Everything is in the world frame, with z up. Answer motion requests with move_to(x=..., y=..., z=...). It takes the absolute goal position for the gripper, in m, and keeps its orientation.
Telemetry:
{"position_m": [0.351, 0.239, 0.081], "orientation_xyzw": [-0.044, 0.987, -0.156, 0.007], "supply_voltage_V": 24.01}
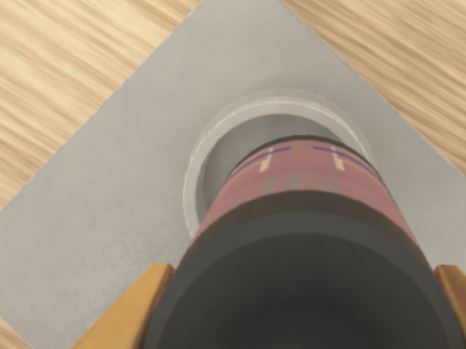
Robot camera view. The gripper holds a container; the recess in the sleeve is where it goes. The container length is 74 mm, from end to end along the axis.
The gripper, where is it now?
[0.351, 0.239, 0.081]

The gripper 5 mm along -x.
move_to(x=0.346, y=0.239, z=0.081)
